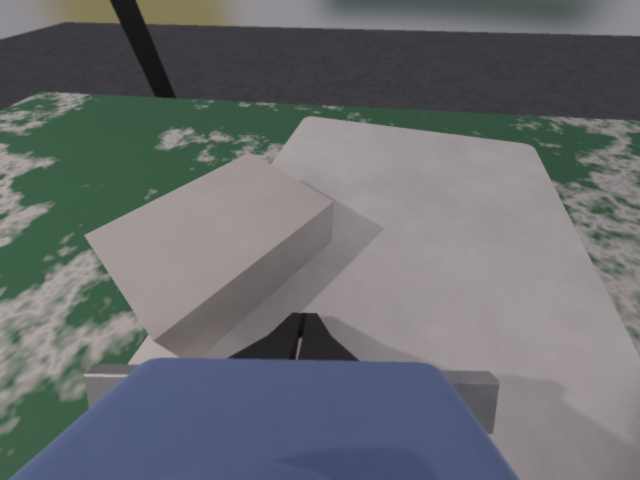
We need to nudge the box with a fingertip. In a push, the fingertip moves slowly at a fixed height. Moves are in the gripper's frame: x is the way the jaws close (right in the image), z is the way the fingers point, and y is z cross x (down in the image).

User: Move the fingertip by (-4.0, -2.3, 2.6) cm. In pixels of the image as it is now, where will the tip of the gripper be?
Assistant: (247, 264)

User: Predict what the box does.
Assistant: It slides along with almost no turn.

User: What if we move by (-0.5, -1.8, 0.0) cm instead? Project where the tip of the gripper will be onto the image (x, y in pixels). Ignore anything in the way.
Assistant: (295, 285)
